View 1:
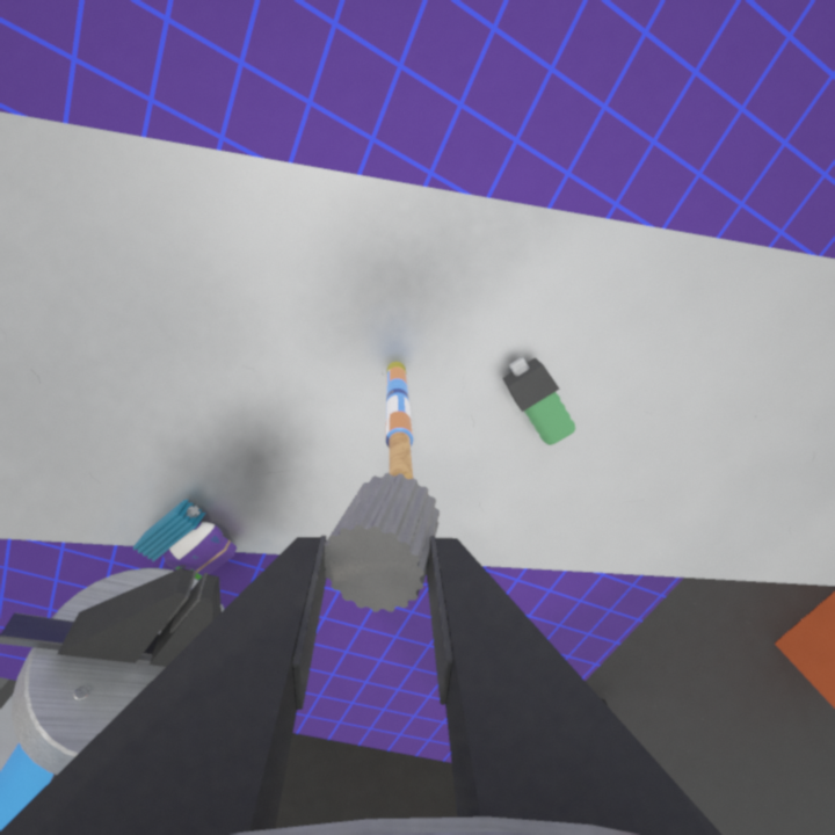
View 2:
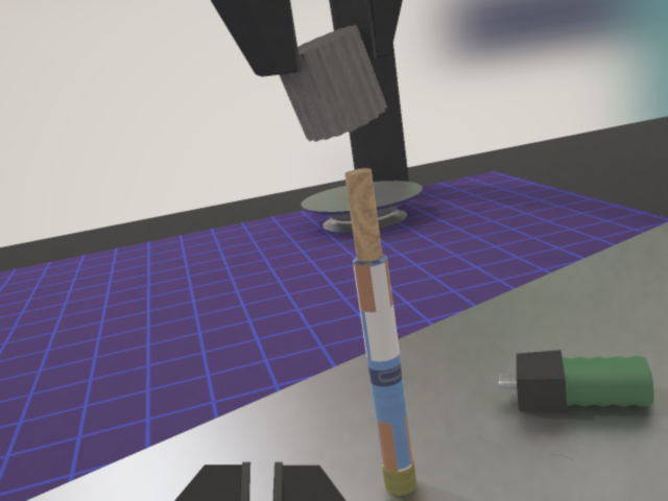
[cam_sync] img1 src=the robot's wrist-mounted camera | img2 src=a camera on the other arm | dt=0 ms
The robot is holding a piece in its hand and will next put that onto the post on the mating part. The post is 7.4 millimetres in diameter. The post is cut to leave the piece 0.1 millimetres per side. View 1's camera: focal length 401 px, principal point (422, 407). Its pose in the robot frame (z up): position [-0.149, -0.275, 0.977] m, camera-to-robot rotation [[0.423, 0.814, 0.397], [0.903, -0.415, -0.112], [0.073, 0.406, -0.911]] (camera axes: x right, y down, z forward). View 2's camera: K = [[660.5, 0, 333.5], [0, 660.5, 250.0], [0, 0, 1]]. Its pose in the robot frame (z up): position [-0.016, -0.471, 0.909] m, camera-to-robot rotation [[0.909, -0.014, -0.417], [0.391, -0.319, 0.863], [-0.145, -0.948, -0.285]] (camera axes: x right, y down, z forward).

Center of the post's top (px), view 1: (401, 481)
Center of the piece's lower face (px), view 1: (396, 511)
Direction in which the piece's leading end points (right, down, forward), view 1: [0.19, -0.34, 0.92]
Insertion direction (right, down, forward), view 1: [-0.07, -0.41, 0.91]
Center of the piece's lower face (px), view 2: (346, 122)
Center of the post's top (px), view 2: (357, 171)
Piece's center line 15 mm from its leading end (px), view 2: (325, 69)
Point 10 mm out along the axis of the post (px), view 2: (352, 135)
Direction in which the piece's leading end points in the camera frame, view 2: [0.38, 0.84, 0.38]
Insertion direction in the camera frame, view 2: [0.15, 0.95, 0.28]
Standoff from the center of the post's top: 14 mm
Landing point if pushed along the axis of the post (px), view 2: (353, 172)
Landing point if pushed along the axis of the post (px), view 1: (396, 481)
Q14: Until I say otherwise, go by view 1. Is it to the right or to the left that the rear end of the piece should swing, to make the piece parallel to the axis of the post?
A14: Right
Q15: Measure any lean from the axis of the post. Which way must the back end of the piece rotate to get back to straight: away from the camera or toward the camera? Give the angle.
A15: Away from the camera, 4°
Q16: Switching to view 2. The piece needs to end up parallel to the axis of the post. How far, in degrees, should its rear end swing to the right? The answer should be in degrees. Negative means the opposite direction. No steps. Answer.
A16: 14
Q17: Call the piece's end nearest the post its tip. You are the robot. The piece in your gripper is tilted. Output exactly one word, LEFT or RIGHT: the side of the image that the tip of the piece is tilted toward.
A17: RIGHT
